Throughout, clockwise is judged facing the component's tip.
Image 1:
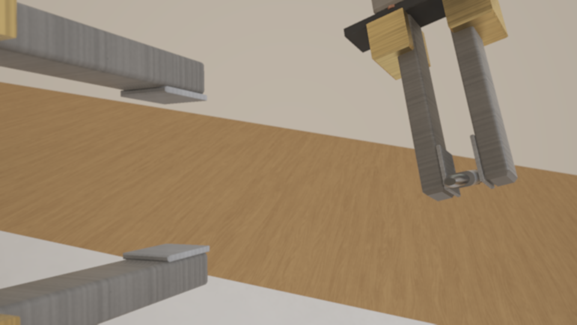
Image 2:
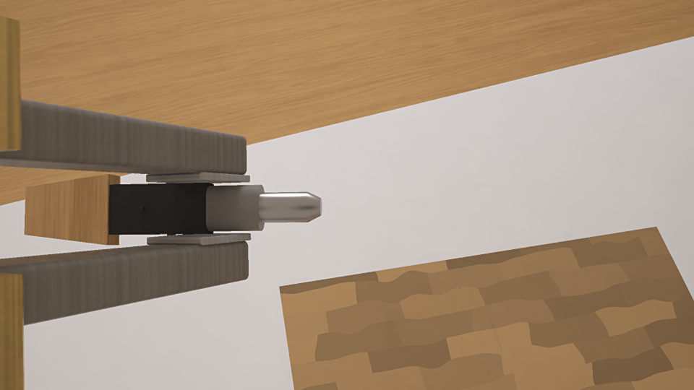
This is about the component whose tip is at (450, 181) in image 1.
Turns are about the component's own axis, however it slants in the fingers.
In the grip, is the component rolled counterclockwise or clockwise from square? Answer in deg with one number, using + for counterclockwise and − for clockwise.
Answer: -3
